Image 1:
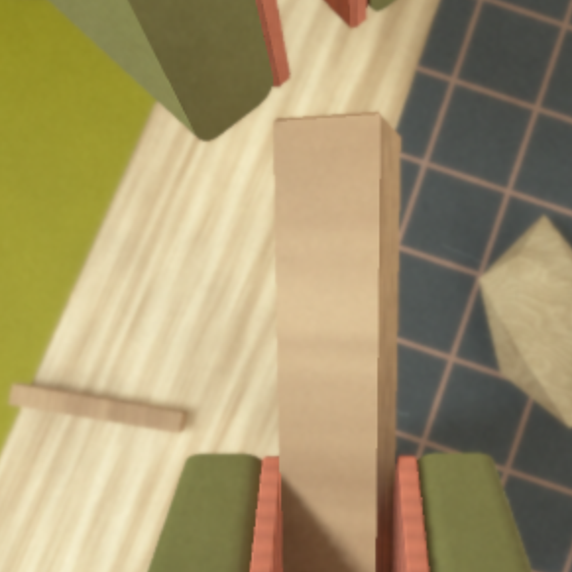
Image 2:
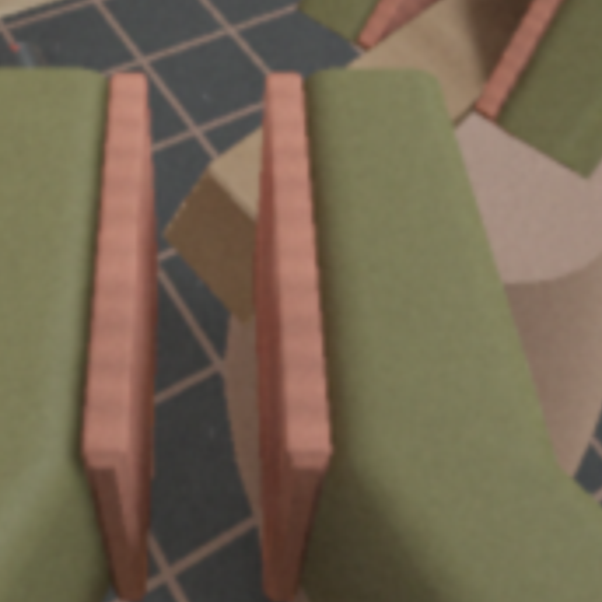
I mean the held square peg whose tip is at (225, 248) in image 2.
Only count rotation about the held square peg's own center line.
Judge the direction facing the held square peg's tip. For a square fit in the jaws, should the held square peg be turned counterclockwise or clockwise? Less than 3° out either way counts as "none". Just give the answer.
counterclockwise
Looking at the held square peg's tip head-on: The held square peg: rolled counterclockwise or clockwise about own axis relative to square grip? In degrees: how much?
clockwise, 16°
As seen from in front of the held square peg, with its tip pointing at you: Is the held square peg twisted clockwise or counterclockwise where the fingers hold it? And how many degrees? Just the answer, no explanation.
clockwise, 16°
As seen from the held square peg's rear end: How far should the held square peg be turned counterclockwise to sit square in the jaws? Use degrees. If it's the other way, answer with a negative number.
-16
